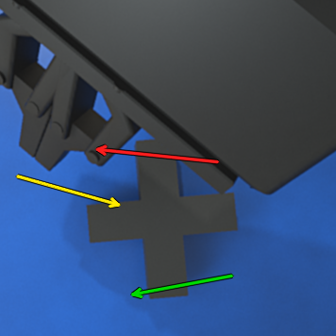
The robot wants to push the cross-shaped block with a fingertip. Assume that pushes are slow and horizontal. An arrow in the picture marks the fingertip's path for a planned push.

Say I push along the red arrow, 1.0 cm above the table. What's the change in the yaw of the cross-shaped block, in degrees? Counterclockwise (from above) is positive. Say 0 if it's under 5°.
43
